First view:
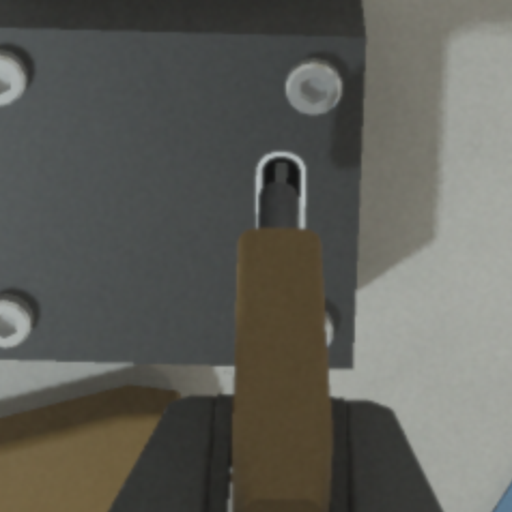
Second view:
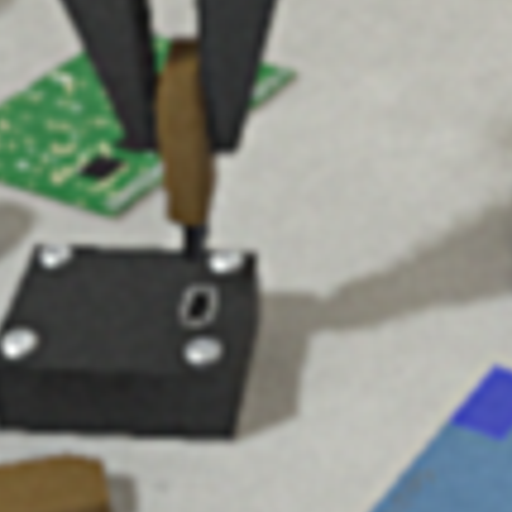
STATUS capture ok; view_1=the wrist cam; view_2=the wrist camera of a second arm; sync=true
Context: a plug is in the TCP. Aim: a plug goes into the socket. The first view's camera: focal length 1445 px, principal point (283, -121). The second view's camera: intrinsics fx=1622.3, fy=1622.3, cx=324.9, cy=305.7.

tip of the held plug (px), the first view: (277, 224)
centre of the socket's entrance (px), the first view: (280, 201)
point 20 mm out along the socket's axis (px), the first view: (277, 297)
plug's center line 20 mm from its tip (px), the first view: (278, 357)
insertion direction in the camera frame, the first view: [0.01, -0.25, 0.97]
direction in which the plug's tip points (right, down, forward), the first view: [-0.01, -0.37, 0.93]
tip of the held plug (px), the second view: (196, 245)
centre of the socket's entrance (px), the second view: (199, 306)
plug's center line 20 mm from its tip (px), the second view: (190, 159)
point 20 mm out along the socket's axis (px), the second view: (192, 215)
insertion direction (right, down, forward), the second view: [0.02, 0.82, 0.58]
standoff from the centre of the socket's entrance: 11.4 mm
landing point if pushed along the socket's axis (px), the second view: (200, 296)
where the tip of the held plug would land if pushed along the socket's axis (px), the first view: (279, 175)

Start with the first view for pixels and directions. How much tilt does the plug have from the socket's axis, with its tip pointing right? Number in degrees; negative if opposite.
-2

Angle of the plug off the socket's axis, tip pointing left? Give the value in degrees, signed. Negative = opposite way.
2

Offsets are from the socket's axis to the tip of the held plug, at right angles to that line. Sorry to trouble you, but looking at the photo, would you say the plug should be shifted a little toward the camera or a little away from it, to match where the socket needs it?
away

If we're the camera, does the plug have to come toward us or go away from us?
away from us

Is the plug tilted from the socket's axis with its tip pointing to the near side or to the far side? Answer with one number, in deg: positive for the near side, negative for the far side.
7

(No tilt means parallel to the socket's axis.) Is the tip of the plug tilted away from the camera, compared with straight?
No

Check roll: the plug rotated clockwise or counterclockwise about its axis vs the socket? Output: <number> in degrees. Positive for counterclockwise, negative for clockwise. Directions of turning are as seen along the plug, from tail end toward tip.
0
